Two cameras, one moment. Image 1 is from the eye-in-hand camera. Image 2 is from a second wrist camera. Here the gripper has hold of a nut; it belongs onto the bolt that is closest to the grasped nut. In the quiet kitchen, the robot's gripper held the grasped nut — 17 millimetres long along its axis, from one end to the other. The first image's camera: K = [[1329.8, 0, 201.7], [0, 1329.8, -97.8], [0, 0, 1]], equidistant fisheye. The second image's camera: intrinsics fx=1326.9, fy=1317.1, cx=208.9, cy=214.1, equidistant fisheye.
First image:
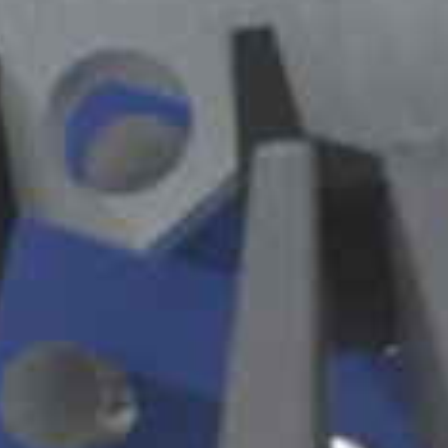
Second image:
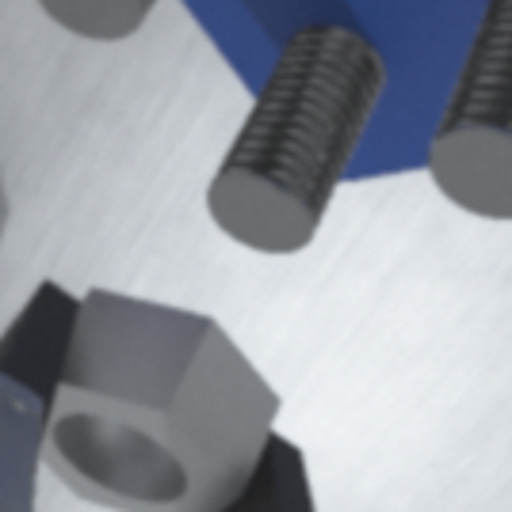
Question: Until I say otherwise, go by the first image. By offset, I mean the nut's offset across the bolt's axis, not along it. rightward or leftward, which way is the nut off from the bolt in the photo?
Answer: rightward
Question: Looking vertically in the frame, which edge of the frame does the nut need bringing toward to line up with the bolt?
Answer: The top edge
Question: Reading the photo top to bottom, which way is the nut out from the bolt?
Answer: Toward the bottom
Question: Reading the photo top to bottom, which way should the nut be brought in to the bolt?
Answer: Toward the top
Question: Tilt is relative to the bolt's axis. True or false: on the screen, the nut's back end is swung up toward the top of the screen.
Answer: False
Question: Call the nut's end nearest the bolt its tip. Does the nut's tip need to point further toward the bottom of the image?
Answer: Yes
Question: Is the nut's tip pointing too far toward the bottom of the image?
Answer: No
